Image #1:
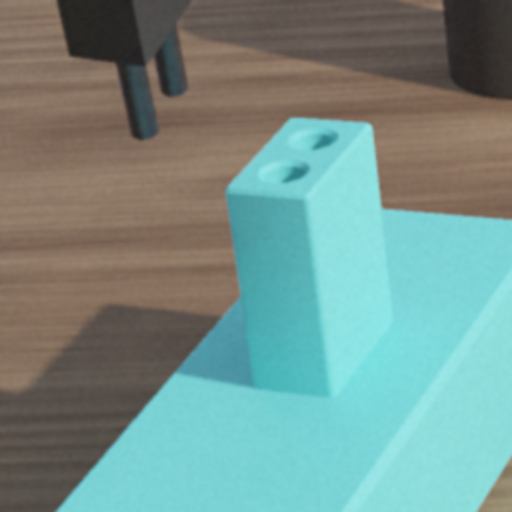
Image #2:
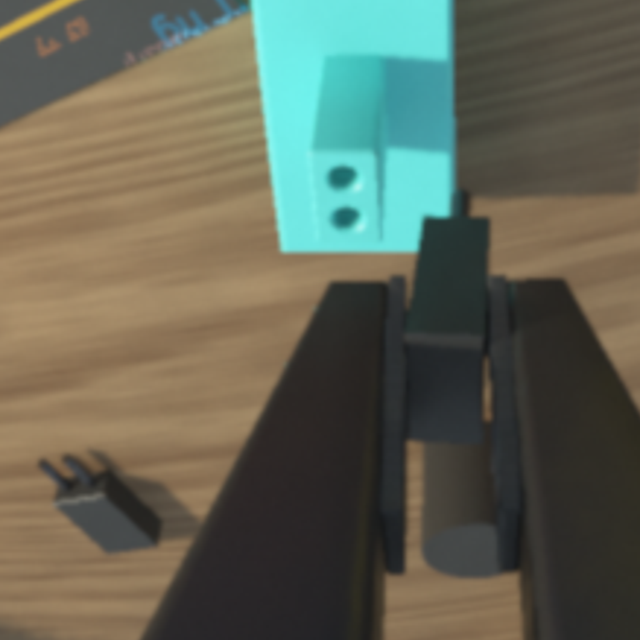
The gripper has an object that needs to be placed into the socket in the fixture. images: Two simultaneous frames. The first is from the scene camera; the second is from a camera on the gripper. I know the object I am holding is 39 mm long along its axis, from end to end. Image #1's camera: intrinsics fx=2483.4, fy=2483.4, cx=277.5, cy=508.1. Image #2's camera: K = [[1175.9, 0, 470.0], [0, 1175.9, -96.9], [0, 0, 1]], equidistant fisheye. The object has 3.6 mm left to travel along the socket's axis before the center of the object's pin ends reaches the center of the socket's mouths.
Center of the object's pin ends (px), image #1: (160, 110)
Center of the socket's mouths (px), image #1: (299, 155)
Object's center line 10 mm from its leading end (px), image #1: (144, 33)
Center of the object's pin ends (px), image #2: (461, 221)
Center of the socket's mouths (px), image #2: (345, 199)
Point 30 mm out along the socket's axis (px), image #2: (332, 353)
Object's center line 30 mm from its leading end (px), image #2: (449, 348)
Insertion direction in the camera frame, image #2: [-0.02, -0.46, 0.89]
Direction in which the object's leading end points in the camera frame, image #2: [0.04, -0.28, 0.96]
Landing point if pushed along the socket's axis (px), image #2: (460, 205)
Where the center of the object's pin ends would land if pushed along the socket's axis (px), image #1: (164, 139)
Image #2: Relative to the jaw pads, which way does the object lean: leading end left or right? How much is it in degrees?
Right, 4°
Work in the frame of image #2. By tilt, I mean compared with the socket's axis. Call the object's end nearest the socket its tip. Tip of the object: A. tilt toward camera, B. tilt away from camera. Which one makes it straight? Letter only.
A
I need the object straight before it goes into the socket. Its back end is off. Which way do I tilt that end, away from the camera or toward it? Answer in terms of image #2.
Away from the camera.
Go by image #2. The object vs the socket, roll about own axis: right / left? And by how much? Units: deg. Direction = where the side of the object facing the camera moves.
0°
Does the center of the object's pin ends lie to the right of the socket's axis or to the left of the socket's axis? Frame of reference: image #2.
Right
